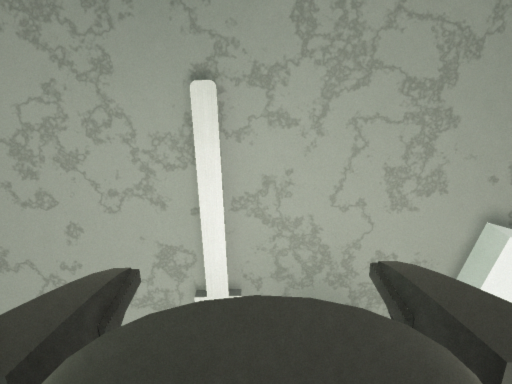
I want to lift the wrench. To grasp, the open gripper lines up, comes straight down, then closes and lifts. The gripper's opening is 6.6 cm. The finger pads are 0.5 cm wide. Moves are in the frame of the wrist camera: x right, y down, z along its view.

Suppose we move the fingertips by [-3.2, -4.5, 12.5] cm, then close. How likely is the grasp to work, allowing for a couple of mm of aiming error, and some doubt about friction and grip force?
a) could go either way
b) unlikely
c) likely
b

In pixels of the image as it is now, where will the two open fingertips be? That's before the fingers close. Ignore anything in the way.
[155, 159] and [257, 156]

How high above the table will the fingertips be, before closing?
2.2 cm
